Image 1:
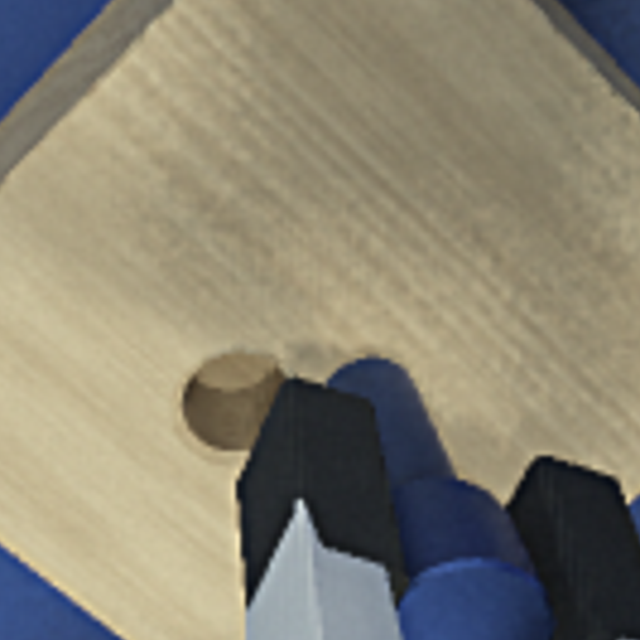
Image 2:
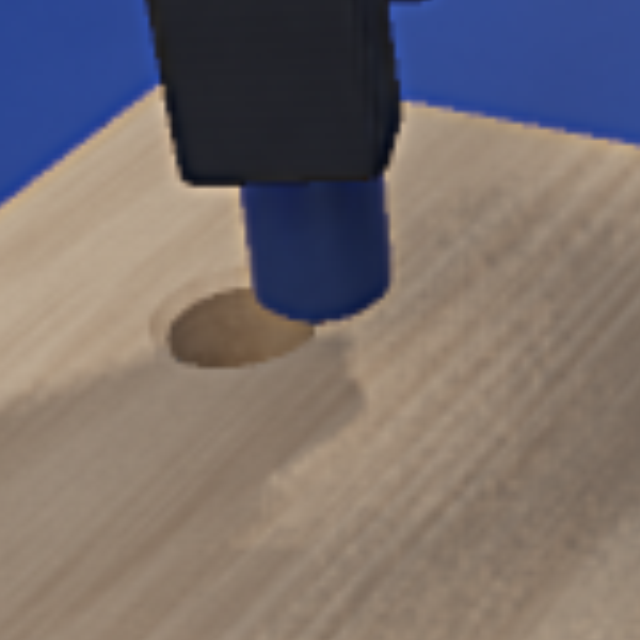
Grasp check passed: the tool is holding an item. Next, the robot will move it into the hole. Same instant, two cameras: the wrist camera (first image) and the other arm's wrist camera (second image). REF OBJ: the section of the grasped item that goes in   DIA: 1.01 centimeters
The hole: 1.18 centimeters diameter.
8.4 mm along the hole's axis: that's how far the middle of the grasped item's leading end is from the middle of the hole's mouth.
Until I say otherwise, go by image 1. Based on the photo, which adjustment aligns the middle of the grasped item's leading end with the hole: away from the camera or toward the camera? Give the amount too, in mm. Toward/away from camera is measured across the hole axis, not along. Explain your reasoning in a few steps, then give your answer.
Image 1: leading end at (365, 399), hole at (237, 408)
Image 2: leading end at (323, 288), hole at (239, 315)
Let g be the gap along the axis, d the offset away from image 1's camera, and s the offset to the right in image 1
s ≈ 12.8 mm
In image 1 it looks 0.5 mm out along the axis: 0.49 g + 0.87 d - 0.05 s = 0.5
In image 2 it looks 0.8 mm out along the axis: 0.85 g - 0.13 d - 0.52 s = 0.8
Solving: g = 8.3 mm, d = -3.3 mm
=> Away, 3.3 mm
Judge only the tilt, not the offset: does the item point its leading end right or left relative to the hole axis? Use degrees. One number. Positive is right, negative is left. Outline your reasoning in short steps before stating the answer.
Leading end at (365, 399)
30 mm back along its center line: (430, 558)
If it were straight, that would be at (399, 567)
The difference has a component of 32.0 px right
At about 11.69 px/mm, that's 32.0 / 11.69 = 2.7 mm
Its tail end leans asin(2.7 / 30) = 5° that way, so its leading end points left
=> -5
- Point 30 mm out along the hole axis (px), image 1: (253, 568)
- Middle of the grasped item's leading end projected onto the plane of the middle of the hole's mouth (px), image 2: (338, 384)
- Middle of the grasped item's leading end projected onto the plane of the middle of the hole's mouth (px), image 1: (356, 359)
